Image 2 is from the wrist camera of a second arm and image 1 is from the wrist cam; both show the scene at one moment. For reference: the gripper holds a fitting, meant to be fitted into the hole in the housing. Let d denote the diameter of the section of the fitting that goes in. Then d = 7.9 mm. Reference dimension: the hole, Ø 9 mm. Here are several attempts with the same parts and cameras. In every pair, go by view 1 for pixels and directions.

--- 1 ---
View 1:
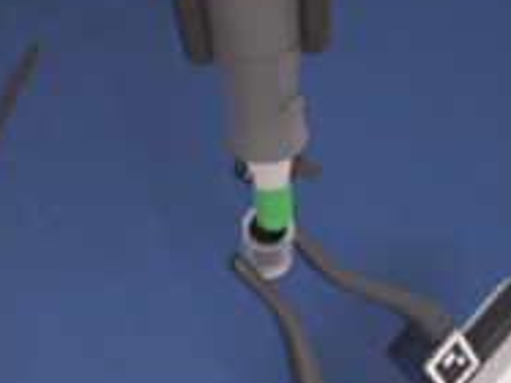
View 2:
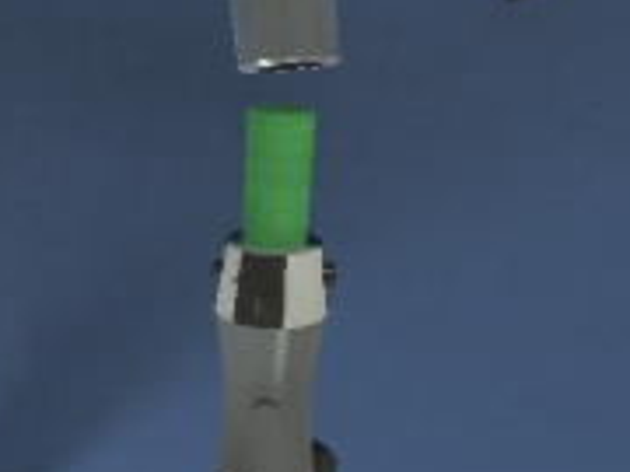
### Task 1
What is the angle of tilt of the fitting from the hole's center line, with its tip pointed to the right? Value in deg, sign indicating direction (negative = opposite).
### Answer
+4.3

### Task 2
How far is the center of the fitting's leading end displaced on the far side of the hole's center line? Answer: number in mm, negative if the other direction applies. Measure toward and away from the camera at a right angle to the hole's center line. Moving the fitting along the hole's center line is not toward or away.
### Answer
+0.8

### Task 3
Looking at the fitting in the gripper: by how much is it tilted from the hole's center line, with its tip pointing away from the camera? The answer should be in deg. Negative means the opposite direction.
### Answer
-15.1

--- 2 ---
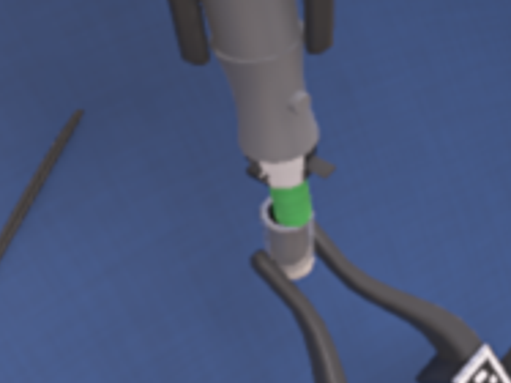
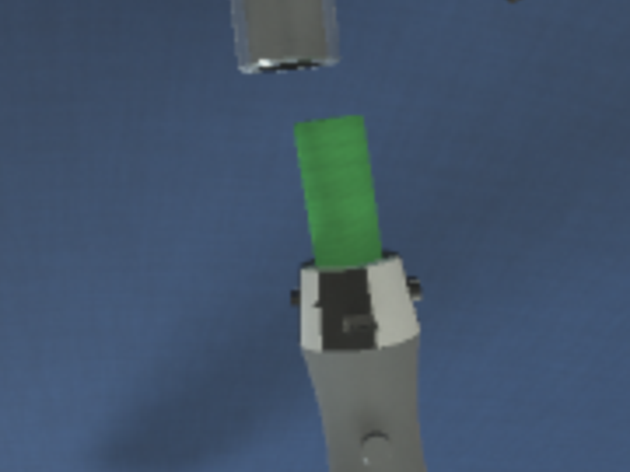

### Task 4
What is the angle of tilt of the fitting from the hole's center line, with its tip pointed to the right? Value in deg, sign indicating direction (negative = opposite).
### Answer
+4.3

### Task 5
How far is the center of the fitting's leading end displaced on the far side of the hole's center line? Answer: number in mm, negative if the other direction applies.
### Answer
-6.3

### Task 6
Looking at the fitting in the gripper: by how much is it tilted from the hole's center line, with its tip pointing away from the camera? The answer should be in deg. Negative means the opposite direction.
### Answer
+0.2
